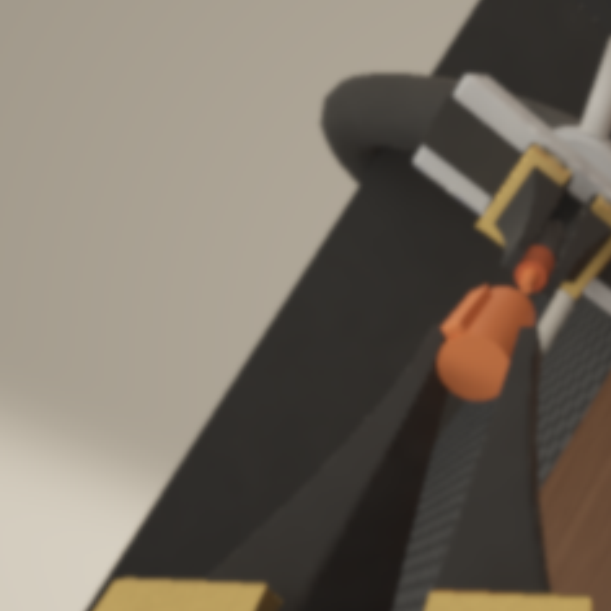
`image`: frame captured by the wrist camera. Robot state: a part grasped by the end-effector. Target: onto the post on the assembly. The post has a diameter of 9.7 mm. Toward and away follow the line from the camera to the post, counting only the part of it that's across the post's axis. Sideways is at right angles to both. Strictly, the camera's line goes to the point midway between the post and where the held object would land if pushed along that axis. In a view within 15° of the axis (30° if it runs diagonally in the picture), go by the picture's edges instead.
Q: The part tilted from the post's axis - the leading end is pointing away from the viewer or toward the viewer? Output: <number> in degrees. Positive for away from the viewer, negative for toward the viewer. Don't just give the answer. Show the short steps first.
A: Leading end at [505, 314]
20 mm back along its center line: [485, 349]
If it were straight, that would be at [488, 349]
The difference has a component of 1.4 px away from the viewer
At about 4.4 px/mm, that's 1.4 / 4.4 = 0.3 mm
Its rear end leans asin(0.3 / 20) = 1° that way, so its leading end points toward the viewer
So: -1
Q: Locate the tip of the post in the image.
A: [525, 288]
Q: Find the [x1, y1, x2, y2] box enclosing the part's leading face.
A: [476, 286, 535, 341]
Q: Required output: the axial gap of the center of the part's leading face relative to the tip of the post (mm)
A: 20.1 mm
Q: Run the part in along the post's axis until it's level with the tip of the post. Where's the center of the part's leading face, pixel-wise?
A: [519, 288]
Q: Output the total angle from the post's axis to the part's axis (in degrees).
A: 2°
